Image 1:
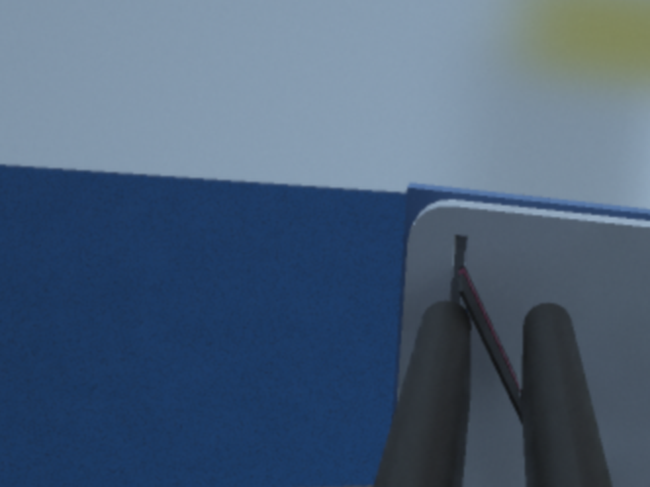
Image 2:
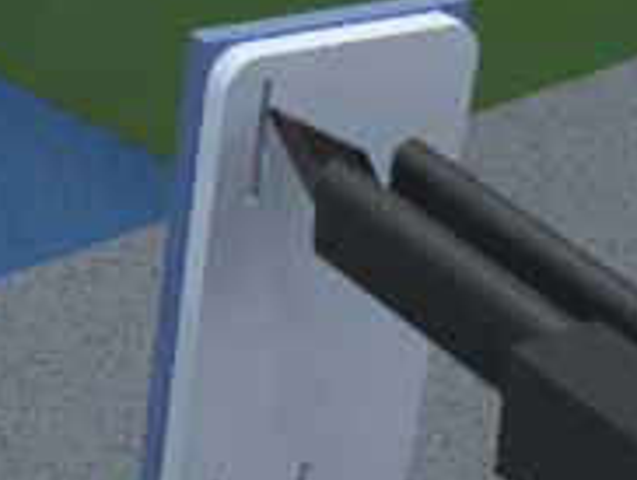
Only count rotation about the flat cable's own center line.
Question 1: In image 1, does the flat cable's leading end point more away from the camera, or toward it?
Away
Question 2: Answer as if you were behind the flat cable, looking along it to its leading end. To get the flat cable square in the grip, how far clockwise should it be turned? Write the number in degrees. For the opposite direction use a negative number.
25.6
